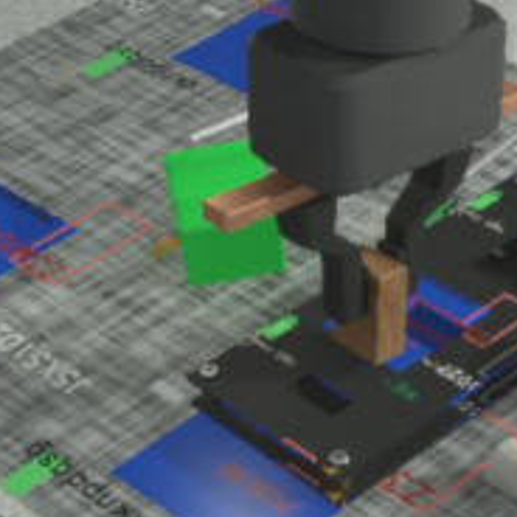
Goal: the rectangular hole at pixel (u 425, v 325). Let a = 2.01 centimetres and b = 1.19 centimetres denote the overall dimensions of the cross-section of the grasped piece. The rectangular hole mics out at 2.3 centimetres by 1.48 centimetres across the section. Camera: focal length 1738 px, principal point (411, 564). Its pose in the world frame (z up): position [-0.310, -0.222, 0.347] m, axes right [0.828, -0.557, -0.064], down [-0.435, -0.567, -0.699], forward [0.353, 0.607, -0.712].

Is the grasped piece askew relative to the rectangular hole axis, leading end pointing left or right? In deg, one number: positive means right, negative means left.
-6
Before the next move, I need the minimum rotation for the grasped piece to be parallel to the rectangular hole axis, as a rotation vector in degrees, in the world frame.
[1, -8, 0]
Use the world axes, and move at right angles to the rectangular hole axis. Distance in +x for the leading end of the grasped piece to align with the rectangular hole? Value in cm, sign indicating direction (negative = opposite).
2.3
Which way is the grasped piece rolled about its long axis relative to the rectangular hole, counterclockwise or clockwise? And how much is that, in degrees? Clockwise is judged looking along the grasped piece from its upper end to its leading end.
0 deg
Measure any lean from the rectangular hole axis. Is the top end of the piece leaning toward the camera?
No
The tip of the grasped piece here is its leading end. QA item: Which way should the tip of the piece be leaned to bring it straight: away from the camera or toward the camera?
The tip should be leaned 5° away from the camera.
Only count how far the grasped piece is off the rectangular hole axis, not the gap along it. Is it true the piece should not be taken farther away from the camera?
No
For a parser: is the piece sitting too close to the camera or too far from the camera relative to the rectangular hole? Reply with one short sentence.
It is too close to the camera.
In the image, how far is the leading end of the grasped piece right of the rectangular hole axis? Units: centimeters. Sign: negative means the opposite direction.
-1.9
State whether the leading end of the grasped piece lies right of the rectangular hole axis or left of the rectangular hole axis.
Left
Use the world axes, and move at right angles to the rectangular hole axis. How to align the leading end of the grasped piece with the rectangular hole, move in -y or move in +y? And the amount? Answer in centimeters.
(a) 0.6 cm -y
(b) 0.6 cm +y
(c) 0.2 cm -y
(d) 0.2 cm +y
d
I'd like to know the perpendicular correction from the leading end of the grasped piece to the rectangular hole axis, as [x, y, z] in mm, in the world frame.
[23.0, 1.9, 0.0]
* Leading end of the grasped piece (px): (368, 347)
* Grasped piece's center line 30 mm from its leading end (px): (370, 264)
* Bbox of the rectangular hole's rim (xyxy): [385, 301, 467, 351]
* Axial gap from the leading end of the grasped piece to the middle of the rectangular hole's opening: 0.4 cm
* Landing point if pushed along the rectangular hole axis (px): (369, 356)
